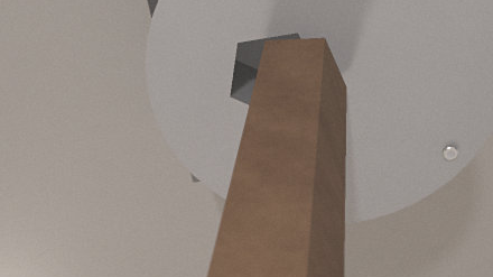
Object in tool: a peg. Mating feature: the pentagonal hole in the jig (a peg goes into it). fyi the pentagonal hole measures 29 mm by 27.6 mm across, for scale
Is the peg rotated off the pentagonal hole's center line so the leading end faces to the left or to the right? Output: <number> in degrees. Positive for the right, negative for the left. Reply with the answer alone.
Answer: +7
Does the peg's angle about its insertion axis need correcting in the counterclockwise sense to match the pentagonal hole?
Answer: Yes.
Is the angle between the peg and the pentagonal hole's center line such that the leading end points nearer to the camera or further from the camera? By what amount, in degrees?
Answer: 2 deg nearer
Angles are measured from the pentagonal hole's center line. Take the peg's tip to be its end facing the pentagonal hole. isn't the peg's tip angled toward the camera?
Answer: yes
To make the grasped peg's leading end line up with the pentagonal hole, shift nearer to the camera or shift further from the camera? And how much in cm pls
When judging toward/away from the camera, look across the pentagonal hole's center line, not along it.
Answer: 0.04 cm further
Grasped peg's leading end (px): (298, 75)
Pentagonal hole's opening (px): (274, 75)
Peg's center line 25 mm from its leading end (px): (292, 119)
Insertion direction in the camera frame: [-0.01, -0.42, 0.91]
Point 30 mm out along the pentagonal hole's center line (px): (277, 123)
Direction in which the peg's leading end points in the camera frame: [0.11, -0.47, 0.88]
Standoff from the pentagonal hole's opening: 0.25 cm
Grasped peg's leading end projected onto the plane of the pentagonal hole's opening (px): (297, 72)
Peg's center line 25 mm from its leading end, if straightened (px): (303, 115)
